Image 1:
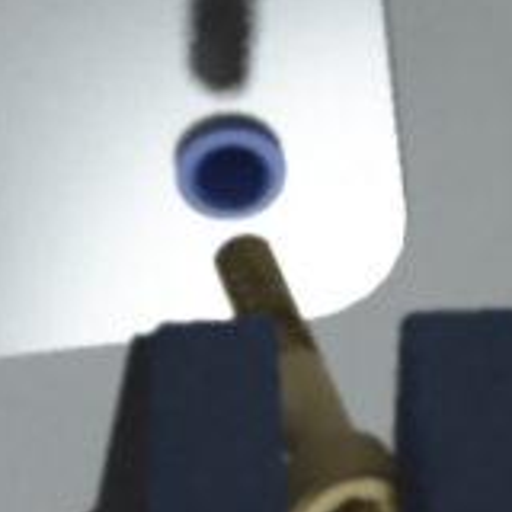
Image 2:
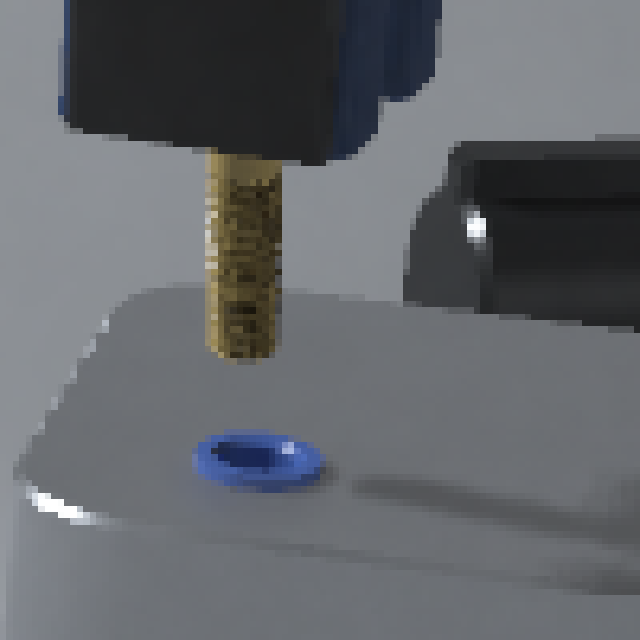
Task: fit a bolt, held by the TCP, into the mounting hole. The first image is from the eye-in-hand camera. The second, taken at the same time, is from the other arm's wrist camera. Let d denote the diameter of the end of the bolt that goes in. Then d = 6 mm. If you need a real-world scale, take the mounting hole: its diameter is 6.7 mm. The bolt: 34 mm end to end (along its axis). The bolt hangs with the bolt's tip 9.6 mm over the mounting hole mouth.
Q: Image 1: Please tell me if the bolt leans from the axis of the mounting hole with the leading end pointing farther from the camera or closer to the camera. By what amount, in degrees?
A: 0 deg
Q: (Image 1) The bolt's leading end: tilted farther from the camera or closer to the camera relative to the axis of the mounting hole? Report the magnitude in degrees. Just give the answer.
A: 0 deg
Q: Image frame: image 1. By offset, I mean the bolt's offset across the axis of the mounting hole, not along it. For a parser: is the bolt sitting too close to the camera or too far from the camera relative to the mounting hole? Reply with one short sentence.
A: It is too far from the camera.
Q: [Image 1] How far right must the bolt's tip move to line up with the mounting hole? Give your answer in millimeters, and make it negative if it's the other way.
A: -1
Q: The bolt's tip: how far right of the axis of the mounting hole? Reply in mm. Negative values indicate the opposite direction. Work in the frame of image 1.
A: 1
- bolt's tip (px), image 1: (241,256)
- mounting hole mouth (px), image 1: (231,177)
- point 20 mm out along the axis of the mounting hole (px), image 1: (234,314)
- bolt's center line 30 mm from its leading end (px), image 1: (338,485)
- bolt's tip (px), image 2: (243,345)
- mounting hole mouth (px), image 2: (259,454)
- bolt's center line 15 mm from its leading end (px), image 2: (244,187)
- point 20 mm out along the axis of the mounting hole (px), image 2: (277,226)
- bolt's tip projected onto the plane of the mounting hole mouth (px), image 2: (235,453)
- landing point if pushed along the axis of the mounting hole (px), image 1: (240,193)
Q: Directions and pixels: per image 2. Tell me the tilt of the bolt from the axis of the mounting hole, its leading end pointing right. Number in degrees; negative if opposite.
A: 3
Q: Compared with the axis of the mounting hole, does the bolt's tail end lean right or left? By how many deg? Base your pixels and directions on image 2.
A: left, 3 deg
